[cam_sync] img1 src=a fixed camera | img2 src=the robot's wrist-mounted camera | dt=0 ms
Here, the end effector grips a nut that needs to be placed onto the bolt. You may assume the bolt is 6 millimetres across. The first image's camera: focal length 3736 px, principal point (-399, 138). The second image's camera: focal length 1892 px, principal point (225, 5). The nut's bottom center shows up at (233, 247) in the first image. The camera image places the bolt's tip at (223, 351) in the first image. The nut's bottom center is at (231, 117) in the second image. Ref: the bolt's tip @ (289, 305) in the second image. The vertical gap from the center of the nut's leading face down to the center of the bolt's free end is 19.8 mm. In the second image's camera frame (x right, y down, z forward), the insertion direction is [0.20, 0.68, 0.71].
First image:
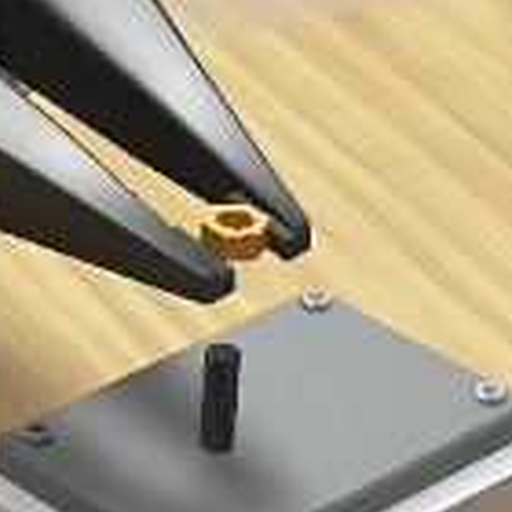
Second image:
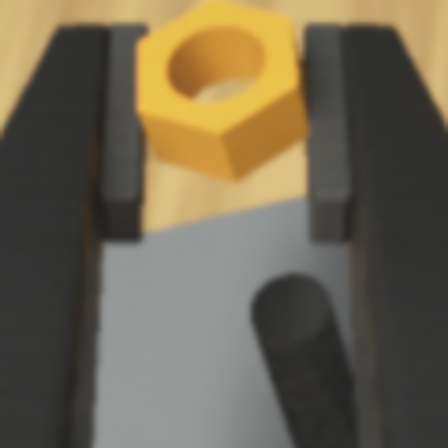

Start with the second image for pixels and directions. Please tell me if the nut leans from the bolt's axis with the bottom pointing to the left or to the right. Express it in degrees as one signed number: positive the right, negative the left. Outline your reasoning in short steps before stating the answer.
Bottom at (231, 117)
10 mm back along its center line: (199, 8)
If it were straight, that would be at (198, 8)
The difference has a component of 1.4 px to the right
At about 17.09 px/mm, that's 1.4 / 17.09 = 0.1 mm
Its rear end leans asin(0.1 / 10) = 1° that way, so its bottom points to the left
=> -1

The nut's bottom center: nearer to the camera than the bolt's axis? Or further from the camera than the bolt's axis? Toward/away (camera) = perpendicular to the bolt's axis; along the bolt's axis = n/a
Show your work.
The second image: bottom at (231, 117), bolt at (289, 305)
The first image: bottom at (233, 247), bolt at (223, 351)
Let g be the gap along the axis, d the offset away from the second image's camera, and s the offset to the right in the second image
s ≈ 0.1 mm
In the second image it looks 12.1 mm out along the axis: 0.58 g + 0.81 d = 12.1
In the first image it looks 16.7 mm out along the axis: 0.85 g - 0.31 d - 0.42 s = 16.7
Solving: g = 19.9 mm, d = 0.7 mm
=> Further
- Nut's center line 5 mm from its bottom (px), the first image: (235, 220)
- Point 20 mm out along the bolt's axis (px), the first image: (230, 245)
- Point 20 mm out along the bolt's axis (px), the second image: (232, 123)
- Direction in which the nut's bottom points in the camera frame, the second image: [0.19, 0.68, 0.71]
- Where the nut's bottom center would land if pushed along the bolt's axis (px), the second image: (288, 298)
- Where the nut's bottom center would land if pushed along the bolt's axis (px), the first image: (225, 353)
